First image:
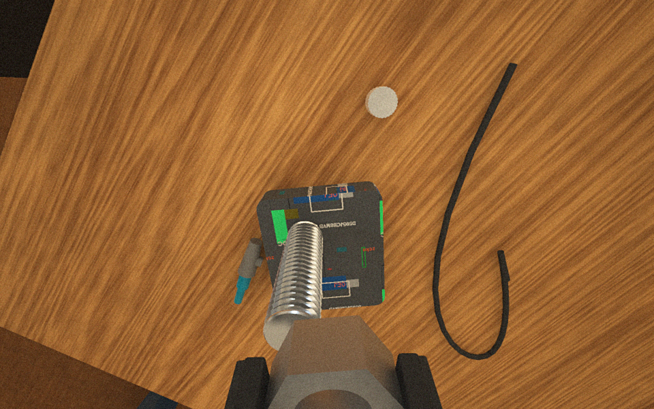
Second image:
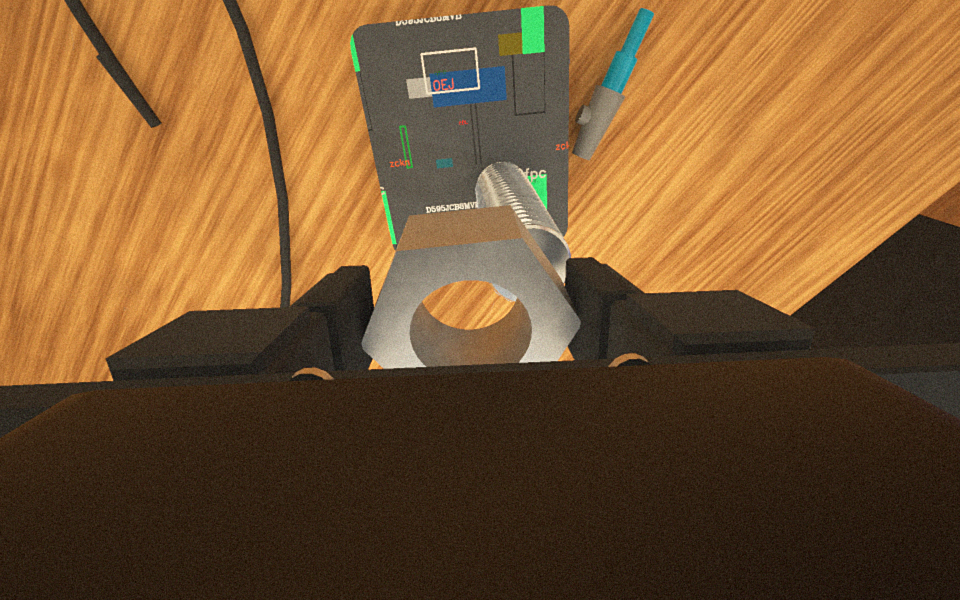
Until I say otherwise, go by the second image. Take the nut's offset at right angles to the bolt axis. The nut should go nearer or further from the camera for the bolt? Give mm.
Further, 3.0 mm.
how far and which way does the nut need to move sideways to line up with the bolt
15.8 mm right
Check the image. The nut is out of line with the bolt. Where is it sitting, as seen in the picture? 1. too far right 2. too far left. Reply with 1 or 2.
2
